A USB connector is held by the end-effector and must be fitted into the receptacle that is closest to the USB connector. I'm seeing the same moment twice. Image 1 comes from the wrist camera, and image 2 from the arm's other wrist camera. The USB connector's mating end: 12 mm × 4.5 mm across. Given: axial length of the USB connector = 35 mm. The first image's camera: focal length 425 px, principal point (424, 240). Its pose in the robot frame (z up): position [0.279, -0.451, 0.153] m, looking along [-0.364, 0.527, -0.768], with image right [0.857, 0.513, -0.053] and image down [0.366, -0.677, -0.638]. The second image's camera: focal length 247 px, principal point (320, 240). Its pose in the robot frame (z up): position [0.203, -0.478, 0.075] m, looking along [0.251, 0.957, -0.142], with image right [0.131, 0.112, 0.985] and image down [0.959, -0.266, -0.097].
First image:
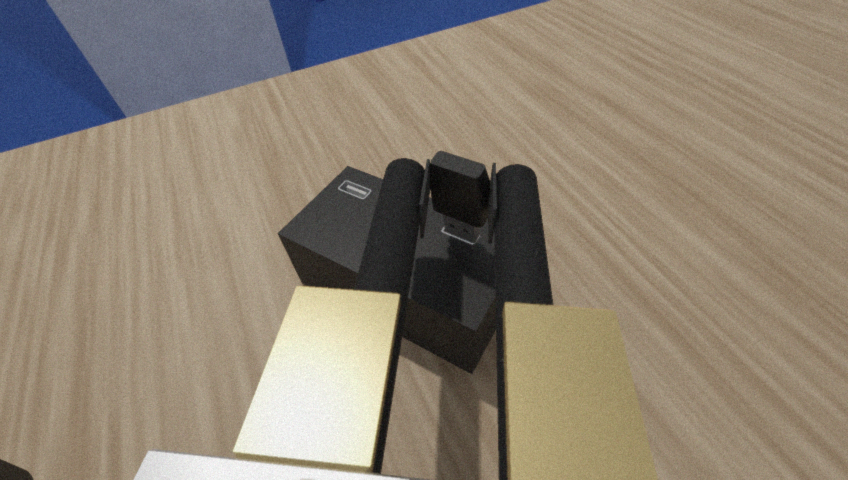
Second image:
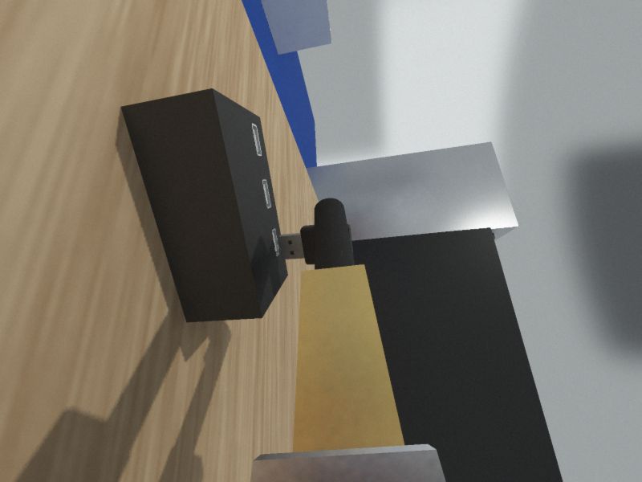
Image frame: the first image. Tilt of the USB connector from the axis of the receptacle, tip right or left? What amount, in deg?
Right, 3 degrees

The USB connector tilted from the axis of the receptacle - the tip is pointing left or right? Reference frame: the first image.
Right

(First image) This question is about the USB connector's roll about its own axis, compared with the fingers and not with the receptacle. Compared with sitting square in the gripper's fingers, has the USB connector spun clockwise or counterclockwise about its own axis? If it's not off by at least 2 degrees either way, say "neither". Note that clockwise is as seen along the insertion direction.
Clockwise

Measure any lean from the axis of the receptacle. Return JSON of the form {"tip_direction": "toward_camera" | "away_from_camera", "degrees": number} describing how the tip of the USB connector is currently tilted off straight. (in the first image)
{"tip_direction": "away_from_camera", "degrees": 5}

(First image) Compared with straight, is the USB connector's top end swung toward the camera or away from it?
The top end is swung toward the camera.

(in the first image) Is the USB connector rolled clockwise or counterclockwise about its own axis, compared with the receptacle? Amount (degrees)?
0 degrees

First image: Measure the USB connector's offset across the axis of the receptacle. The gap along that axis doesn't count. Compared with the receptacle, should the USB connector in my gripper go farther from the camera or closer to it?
It should go farther from the camera.

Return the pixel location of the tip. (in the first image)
(462, 233)

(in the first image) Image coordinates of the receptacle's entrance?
(460, 232)

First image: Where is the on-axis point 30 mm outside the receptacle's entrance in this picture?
(461, 170)

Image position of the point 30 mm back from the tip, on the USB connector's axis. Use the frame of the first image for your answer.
(458, 175)

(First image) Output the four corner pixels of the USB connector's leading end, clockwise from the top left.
(450, 222), (480, 234), (474, 244), (444, 232)

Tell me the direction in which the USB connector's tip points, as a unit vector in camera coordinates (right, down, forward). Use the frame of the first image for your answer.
[0.11, 0.57, 0.82]

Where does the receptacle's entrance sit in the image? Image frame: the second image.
(275, 242)

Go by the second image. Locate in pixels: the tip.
(281, 247)

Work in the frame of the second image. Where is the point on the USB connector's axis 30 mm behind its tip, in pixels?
(341, 242)

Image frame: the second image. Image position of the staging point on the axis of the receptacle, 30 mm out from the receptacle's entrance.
(334, 236)

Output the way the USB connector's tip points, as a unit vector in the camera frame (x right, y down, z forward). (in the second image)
[-0.97, 0.08, 0.24]

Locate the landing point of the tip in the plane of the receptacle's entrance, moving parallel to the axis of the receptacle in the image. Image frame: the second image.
(274, 247)

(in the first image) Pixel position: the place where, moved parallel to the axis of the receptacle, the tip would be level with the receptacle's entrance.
(462, 239)

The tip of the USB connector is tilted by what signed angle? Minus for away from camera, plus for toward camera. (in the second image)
-6°

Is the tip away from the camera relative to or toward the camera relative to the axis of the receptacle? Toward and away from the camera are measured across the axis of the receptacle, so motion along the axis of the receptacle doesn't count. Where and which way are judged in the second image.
Toward

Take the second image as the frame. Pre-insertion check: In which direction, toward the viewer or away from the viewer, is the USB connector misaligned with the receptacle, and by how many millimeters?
Toward the viewer, 2 mm
